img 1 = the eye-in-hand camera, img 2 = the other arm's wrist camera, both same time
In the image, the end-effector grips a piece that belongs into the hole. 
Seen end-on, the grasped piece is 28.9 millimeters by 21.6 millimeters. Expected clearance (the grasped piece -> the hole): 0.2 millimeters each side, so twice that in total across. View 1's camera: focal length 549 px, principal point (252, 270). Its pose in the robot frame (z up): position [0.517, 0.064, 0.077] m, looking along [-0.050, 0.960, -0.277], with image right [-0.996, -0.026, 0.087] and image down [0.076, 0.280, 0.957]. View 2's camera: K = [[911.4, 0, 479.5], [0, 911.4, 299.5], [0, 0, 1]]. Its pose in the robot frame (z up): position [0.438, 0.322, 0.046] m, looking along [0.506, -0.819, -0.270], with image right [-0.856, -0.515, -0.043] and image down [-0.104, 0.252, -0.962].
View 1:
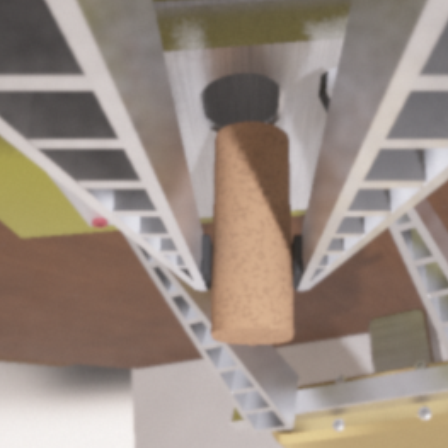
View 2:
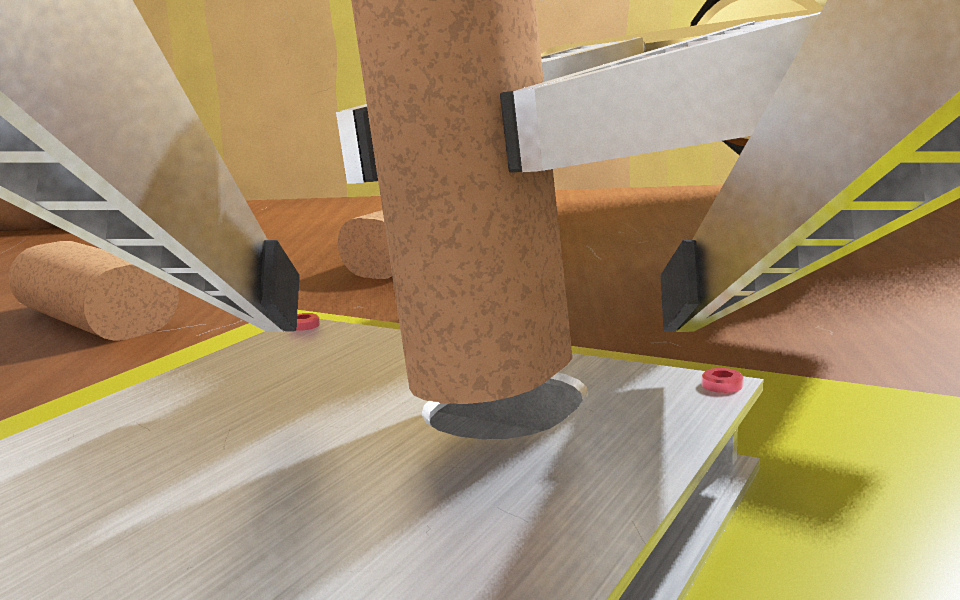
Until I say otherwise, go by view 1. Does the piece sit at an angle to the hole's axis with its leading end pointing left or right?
Right
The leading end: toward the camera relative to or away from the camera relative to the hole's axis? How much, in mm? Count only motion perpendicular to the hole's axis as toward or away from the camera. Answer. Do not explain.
8.3 mm away
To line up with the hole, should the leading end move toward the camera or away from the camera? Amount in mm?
8.3 mm toward
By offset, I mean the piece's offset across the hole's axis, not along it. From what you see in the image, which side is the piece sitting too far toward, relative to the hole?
The right
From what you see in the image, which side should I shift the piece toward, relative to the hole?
The left
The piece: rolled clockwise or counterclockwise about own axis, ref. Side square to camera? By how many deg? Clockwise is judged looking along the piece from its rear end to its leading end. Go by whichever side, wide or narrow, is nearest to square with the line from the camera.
0°
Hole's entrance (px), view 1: (241, 107)
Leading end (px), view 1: (252, 147)
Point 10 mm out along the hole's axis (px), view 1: (244, 138)
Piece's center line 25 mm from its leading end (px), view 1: (252, 227)
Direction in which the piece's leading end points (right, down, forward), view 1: [0.00, -0.96, 0.27]
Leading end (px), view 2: (492, 369)
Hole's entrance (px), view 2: (506, 400)
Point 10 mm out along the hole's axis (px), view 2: (504, 342)
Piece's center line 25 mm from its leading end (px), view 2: (472, 209)
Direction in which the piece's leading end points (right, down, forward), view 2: [0.12, 0.96, 0.23]
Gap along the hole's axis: 8.5 mm
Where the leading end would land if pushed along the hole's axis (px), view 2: (494, 421)
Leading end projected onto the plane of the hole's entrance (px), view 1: (249, 122)
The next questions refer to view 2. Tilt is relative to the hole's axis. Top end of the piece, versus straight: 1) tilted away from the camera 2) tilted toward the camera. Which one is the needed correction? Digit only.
2
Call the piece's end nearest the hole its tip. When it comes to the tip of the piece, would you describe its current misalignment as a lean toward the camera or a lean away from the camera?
Toward
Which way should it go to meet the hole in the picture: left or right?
Right
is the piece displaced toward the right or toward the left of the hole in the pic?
toward the left
